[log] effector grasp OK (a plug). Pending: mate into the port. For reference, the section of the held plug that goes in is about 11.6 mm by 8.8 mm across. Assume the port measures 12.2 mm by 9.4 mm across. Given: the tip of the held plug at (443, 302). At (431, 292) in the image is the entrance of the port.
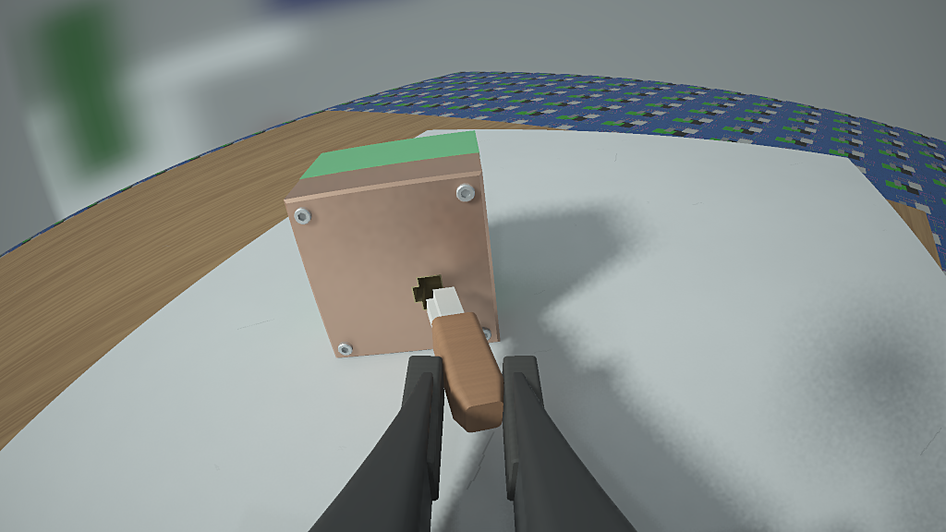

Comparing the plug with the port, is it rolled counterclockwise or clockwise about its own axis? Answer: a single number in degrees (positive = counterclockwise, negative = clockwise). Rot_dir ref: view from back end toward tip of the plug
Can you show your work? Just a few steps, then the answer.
Across its tip, its midline runs from (430, 304) to (457, 301)
Matched to the port, that would run from (430, 306) to (457, 299)
So it's rolled about 6° clockwise
Answer: -6
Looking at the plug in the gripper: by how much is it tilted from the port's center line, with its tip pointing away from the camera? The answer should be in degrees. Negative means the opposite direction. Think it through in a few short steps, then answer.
Tip at (443, 302)
30 mm back along its center line: (466, 367)
If it were straight, that would be at (443, 368)
The difference has a component of 0.8 px away from the camera
At about 2.77 px/mm, that's 0.8 / 2.77 = 0.3 mm
Its back end leans asin(0.3 / 30) = 1° that way, so its tip points toward the camera
Answer: -1
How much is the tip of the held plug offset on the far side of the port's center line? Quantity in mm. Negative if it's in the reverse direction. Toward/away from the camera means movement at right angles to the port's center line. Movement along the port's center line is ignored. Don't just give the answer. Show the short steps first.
Tip at (443, 302), port at (431, 292)
Gap along the axis ≈ 4.9 mm
Pushed straight in, it lands at (444, 294)
Its miss has a component of 1.1 px away from the camera
Scale that way ≈ 2.58 px/mm
Offset = 1.1 / 2.58 = 0.4 mm
Answer: 0.4
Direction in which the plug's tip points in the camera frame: [-0.25, -0.52, 0.82]
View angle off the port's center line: 34°
